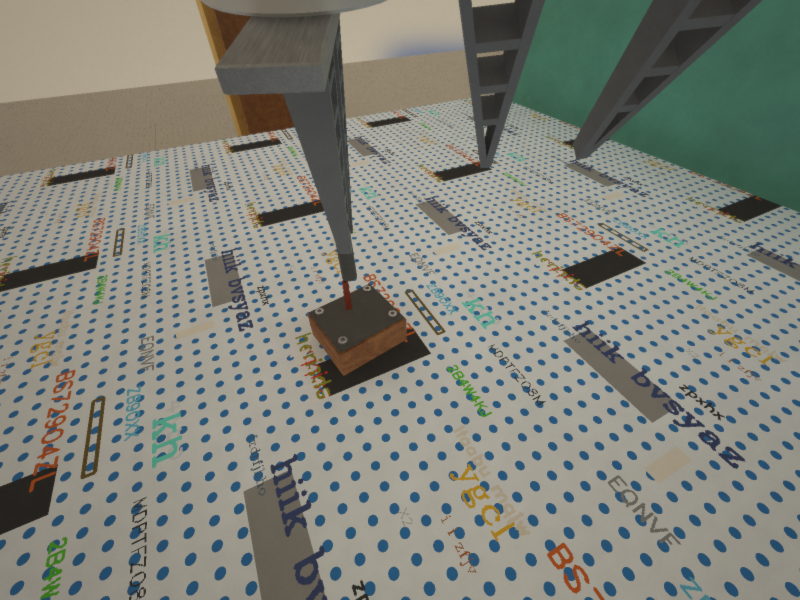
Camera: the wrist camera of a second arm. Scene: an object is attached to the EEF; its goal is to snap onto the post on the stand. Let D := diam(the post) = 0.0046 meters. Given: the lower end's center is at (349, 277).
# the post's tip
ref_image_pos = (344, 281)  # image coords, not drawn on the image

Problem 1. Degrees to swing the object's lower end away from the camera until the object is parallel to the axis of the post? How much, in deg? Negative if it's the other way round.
6
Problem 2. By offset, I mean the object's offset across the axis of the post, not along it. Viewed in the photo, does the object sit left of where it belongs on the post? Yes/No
No
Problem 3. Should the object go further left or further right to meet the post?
left
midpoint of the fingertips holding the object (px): (346, 241)
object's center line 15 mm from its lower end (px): (346, 256)
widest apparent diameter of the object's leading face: 15 px
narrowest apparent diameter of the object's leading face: 8 px
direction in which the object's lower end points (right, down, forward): [0.06, 0.79, 0.61]
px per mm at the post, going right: 1.6
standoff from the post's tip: 2.7 mm
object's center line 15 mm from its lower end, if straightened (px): (346, 257)
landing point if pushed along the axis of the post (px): (350, 280)
